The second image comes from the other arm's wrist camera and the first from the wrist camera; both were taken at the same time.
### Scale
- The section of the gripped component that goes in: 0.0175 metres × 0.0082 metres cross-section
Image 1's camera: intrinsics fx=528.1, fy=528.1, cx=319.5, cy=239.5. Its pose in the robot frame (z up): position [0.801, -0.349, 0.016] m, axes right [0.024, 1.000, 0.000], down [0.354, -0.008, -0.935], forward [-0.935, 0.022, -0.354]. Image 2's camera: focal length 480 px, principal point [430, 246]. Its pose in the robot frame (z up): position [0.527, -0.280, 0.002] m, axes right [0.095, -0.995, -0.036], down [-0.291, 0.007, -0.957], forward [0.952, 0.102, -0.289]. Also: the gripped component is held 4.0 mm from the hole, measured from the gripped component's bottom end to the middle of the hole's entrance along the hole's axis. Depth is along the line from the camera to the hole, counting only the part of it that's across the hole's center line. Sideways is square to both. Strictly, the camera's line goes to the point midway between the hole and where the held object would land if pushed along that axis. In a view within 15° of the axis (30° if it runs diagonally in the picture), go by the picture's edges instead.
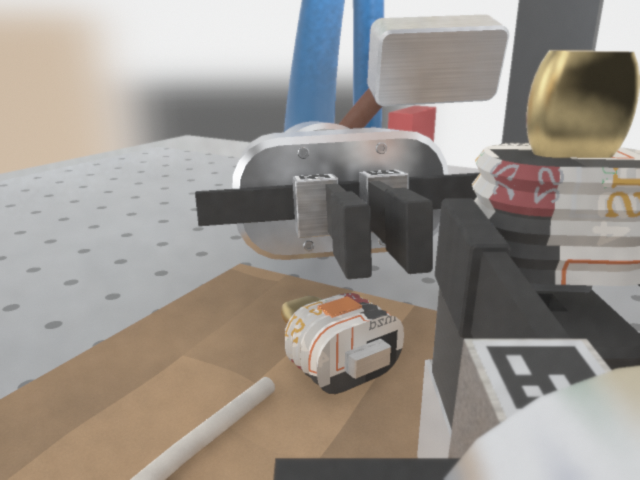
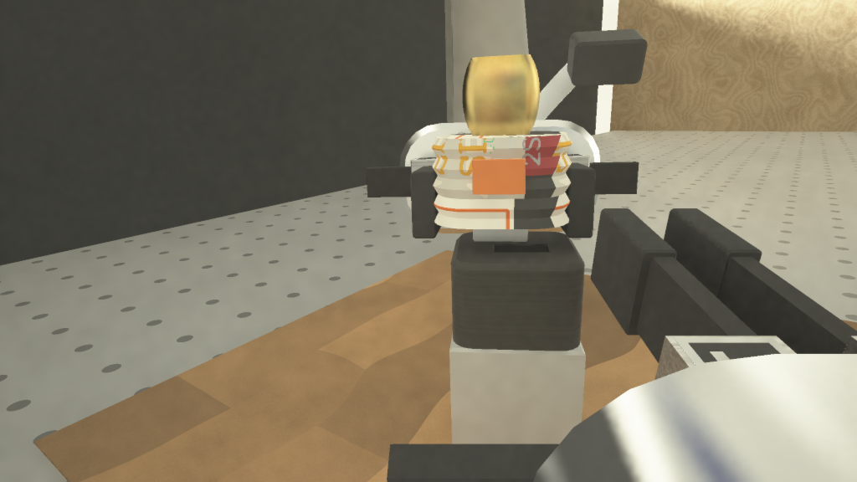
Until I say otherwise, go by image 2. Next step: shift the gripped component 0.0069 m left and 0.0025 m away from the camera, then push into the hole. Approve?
No. That move goes the wrong way. Roll the gripped component 3 degrees counterclockwise, as seen from its upper end. Shift the gripped component 0.0069 m right and 0.0025 m away from the camera. Then guide it straight in.
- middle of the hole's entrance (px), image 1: [522, 302]
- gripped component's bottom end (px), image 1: [549, 284]
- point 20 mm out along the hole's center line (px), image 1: [534, 228]
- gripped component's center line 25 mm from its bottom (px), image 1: [566, 189]
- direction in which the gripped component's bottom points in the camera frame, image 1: [-0.01, 0.93, 0.36]
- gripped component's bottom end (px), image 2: [500, 238]
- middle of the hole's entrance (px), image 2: [521, 247]
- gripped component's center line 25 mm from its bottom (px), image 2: [500, 162]
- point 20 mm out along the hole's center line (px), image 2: [522, 188]
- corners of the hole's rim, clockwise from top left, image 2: [494, 244], [547, 244], [550, 251], [494, 251]
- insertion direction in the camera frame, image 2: [0.04, 0.96, 0.29]
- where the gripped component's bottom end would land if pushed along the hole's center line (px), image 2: [500, 249]
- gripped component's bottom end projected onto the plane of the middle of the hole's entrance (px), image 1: [546, 298]
